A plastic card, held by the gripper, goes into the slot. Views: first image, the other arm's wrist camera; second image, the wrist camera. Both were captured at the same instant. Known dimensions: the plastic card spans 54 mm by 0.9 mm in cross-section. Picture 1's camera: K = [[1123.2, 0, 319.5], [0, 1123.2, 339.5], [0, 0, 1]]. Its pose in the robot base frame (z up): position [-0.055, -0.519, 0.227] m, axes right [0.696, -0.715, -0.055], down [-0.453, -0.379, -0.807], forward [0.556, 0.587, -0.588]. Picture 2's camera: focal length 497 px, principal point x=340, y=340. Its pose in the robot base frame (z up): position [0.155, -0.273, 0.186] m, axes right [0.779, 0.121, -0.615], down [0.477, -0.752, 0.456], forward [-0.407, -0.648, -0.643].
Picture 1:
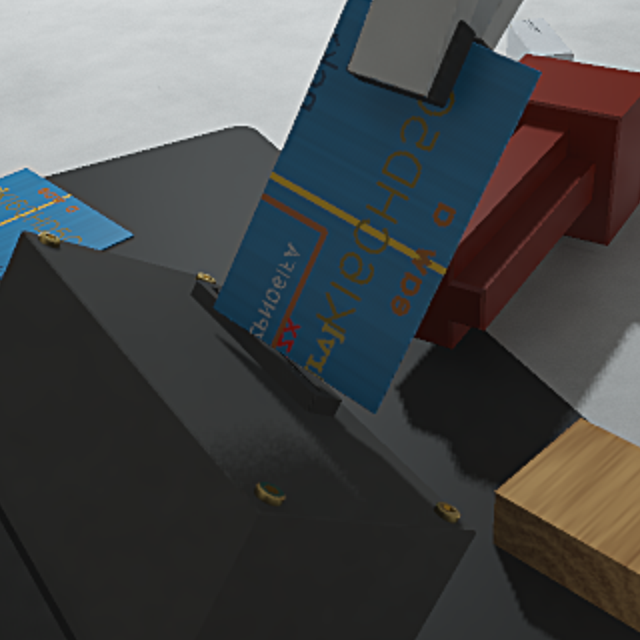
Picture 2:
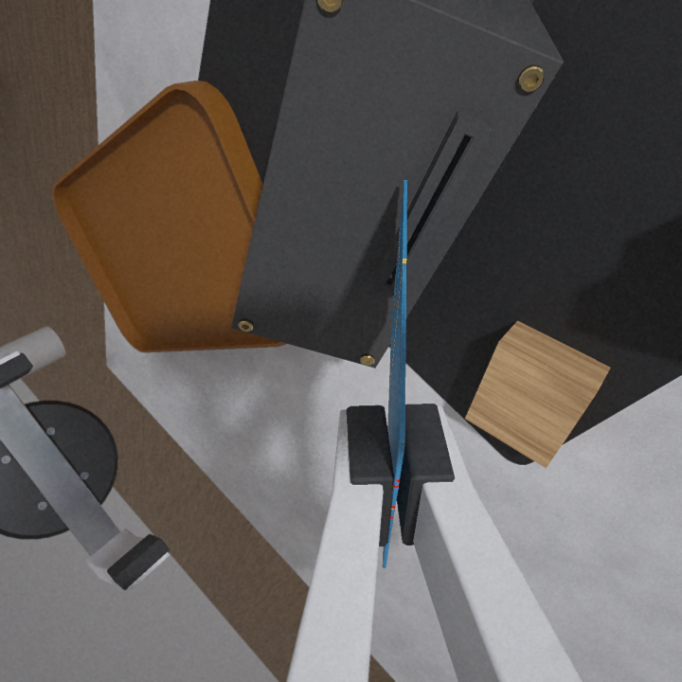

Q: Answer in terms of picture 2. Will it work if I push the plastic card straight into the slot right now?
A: Not yet. Swing the plastic card's rear end 2° away from the viewer, pivoting on its tip. Roll it 19° clockwise, as seen from its rear end. Shift the plastic card 8 mm to the right and 13 mm toward the viewer. Then push it straight in.
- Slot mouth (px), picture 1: x=265, y=336
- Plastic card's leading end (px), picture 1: x=290, y=359
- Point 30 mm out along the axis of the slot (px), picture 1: x=315, y=232
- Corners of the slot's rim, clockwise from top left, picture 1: x=213, y=288, x=219, y=290, x=323, y=389, x=317, y=388
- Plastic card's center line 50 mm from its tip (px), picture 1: x=375, y=173
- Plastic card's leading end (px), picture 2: x=398, y=258
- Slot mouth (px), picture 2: x=423, y=221
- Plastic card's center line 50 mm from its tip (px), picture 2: x=395, y=379
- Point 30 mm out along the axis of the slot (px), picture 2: x=424, y=288
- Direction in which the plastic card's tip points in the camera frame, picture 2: [0.10, -0.72, 0.69]
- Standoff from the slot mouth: 1 mm
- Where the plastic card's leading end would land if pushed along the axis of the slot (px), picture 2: x=398, y=256
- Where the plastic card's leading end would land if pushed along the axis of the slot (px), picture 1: x=288, y=362
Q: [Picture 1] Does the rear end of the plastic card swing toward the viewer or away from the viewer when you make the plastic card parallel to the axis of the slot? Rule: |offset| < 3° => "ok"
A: ok
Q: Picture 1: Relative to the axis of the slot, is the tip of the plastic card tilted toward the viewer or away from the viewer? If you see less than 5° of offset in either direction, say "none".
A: none
